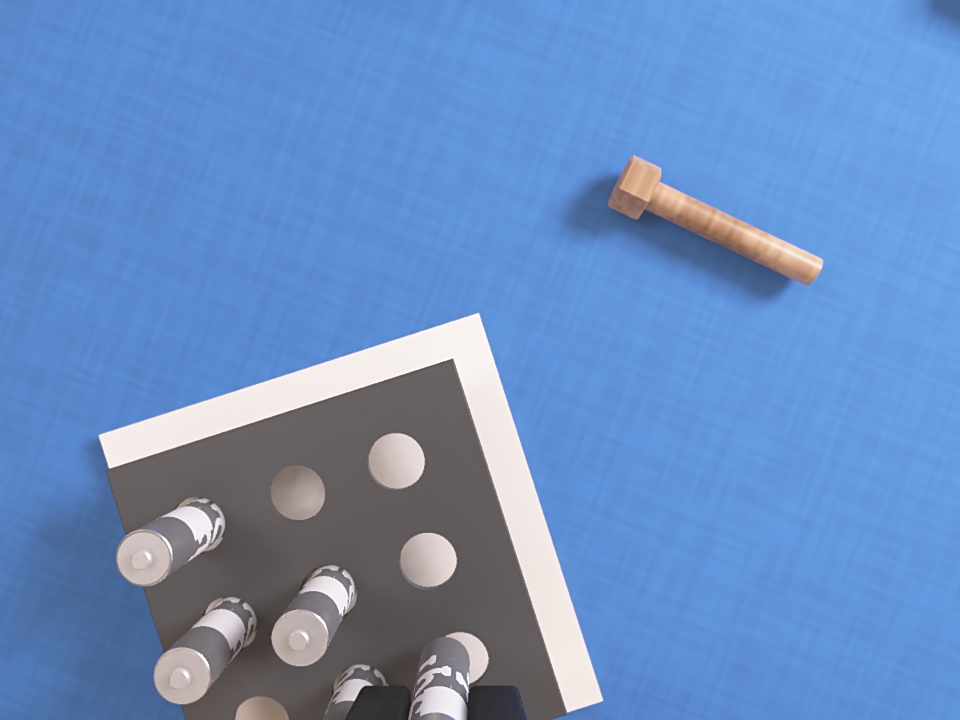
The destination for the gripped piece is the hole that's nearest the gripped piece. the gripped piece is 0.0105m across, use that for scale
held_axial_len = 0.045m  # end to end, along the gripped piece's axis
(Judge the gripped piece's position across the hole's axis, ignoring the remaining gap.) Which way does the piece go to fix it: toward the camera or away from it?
Away from the camera, 1.6 mm.
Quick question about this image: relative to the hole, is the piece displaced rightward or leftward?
It's displaced leftward.
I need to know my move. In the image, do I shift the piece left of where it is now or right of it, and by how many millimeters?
Right of it, 3.2 mm
